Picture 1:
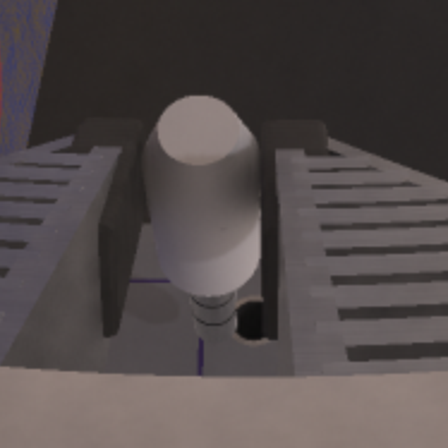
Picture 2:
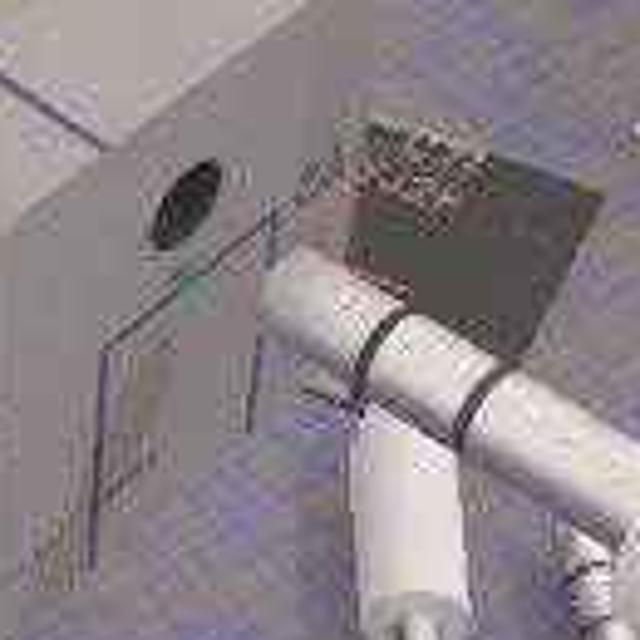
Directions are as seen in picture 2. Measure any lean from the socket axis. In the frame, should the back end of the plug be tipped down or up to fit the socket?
down
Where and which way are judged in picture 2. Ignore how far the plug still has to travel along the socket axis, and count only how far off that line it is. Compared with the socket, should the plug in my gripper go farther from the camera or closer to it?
It should go closer to the camera.
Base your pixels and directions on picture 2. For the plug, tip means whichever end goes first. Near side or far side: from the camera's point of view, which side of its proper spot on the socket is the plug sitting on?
Far side
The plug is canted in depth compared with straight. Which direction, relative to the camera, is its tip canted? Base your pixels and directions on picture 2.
Away from the camera
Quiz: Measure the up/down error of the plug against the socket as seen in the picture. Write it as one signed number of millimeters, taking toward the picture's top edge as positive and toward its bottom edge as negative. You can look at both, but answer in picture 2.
-1 mm
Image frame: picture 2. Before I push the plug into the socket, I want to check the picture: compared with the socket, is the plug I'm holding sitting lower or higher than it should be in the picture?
lower
